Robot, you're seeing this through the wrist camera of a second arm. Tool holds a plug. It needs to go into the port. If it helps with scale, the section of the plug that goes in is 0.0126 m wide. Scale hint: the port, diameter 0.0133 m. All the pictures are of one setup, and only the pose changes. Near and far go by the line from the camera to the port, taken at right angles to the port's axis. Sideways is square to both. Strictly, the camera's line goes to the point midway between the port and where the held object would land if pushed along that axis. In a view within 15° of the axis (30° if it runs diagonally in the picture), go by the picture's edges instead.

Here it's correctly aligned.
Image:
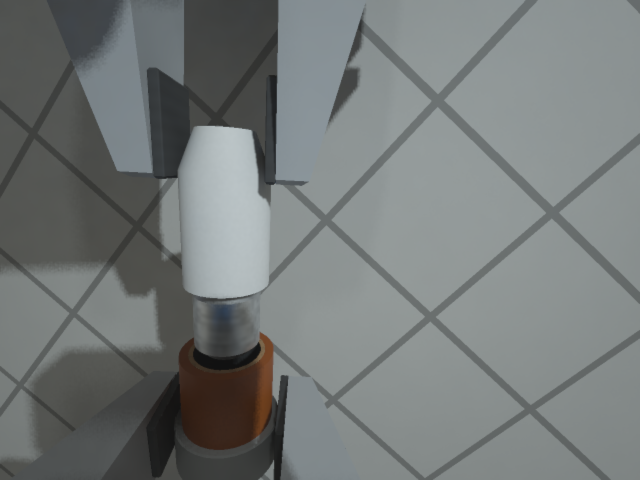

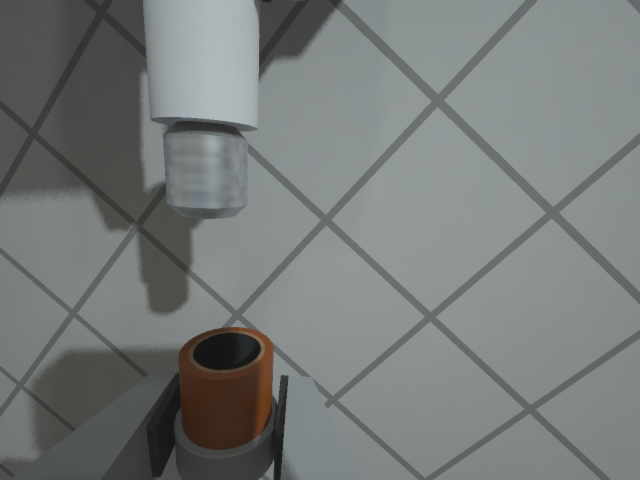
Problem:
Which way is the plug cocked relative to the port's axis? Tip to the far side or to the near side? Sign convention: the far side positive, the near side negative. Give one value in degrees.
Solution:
0
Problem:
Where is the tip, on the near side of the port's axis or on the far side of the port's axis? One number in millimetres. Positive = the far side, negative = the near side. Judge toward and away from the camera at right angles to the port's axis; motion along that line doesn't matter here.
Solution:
-4
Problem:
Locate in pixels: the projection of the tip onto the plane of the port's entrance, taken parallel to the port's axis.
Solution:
(212, 362)

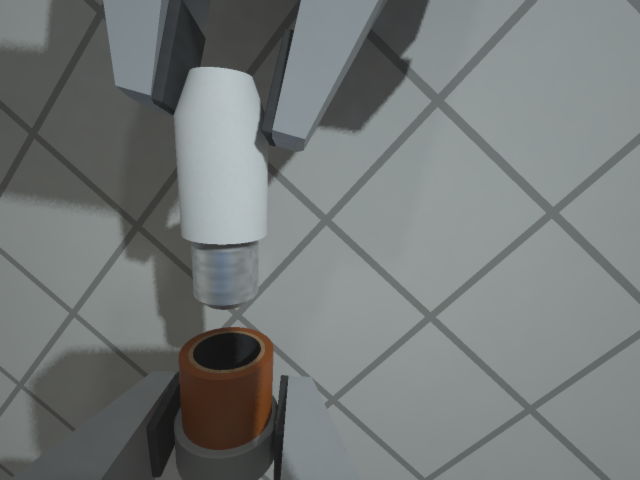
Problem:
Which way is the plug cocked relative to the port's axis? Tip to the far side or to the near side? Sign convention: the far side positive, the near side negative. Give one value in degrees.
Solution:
2
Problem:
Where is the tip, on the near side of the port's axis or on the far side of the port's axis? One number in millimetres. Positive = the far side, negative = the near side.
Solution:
3
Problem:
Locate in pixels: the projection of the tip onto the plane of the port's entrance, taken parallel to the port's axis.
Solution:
(227, 341)

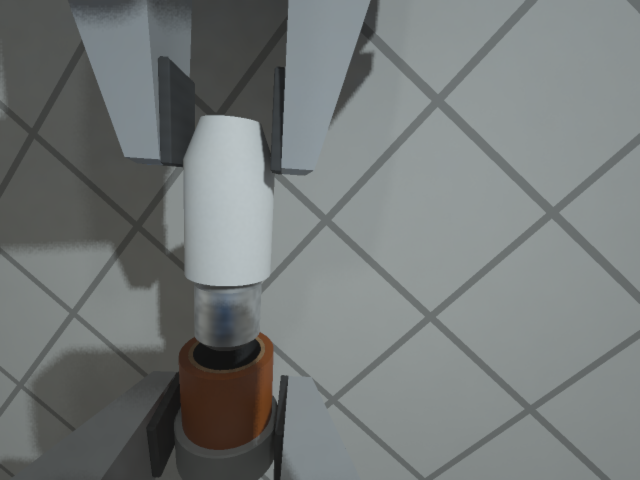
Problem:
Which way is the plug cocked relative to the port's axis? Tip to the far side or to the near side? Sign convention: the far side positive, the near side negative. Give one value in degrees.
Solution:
-2
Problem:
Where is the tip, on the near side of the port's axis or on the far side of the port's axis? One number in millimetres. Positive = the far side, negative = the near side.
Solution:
0
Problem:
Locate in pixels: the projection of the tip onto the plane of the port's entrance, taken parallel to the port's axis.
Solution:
(227, 349)

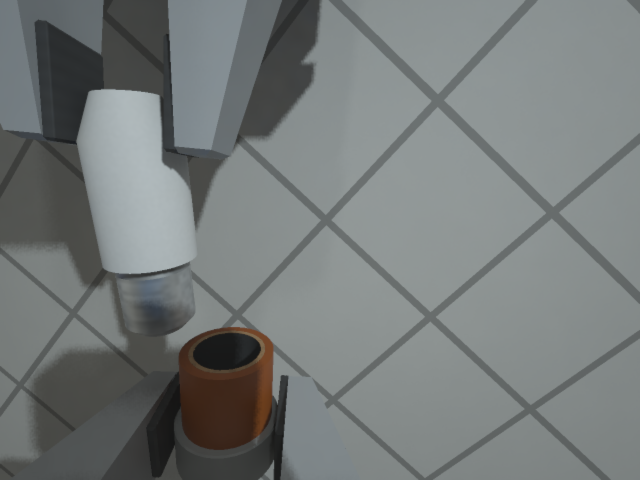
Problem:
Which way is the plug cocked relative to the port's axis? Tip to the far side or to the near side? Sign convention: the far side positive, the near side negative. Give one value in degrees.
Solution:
2
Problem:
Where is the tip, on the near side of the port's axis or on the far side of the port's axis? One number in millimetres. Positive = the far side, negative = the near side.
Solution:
4
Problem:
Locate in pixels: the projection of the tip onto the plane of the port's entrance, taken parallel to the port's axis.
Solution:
(164, 346)

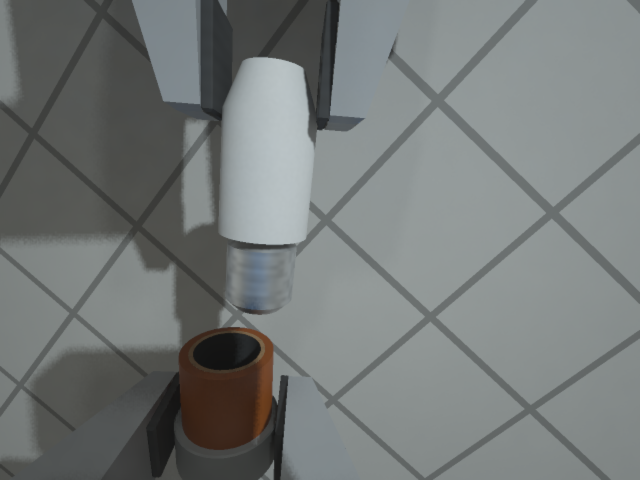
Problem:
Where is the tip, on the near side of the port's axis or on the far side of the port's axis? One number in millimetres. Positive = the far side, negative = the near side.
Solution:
-2
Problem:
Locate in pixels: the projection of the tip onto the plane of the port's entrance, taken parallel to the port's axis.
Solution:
(257, 352)
